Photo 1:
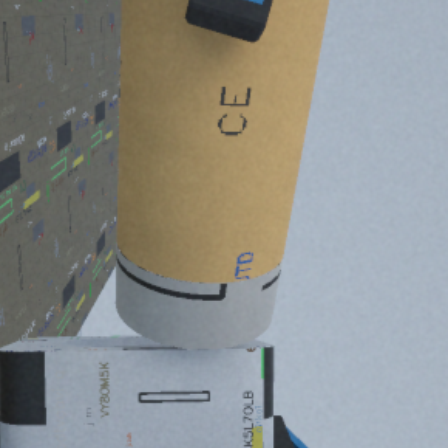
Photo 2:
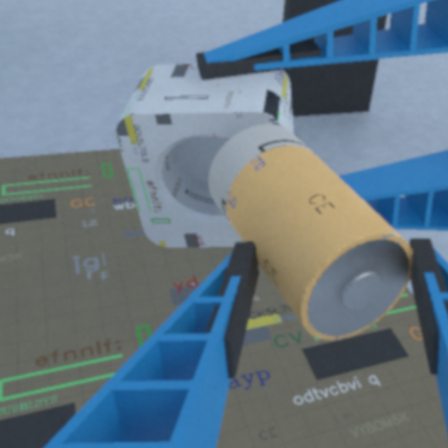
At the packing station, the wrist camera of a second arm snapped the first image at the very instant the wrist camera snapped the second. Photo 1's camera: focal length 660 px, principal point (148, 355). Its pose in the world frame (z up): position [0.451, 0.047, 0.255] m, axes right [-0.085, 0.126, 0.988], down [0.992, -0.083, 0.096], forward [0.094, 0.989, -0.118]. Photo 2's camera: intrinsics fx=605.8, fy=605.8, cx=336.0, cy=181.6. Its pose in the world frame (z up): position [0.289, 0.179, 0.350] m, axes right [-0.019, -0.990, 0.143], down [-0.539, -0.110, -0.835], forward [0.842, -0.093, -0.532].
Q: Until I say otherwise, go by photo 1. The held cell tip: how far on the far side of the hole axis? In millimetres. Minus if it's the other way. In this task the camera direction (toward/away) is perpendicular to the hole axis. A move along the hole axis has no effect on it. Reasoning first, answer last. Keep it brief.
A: Photo 1: tip at (193, 306), hole at (142, 341)
Photo 2: tip at (257, 170), hole at (211, 181)
Let g be the gap along the axis, d the offset away from photo 1's camera, and s the offset to the right in photo 1
s ≈ 11.6 mm
In photo 1 it looks 7.2 mm out along the axis: 1.0 g + 0.06 d = 7.2
In photo 2 it looks 13.0 mm across the axis (right is positive): -0.96 d - 0.27 s = 13.0
Solving: g = 8.2 mm, d = -16.8 mm
So: -16.8
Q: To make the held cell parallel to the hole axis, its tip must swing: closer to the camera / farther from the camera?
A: Closer
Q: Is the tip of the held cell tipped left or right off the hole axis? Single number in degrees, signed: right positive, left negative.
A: -4
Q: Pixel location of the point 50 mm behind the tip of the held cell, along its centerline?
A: (219, 48)
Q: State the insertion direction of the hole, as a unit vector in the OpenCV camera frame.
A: [0.01, 1.00, 0.08]
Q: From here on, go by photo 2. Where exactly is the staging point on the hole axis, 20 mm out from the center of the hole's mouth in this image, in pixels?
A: (201, 221)
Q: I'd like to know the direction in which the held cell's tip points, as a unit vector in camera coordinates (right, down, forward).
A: [-0.51, -0.49, 0.70]
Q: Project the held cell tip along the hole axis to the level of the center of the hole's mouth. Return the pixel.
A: (259, 155)
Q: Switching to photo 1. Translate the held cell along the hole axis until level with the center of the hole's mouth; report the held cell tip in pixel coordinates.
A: (194, 345)
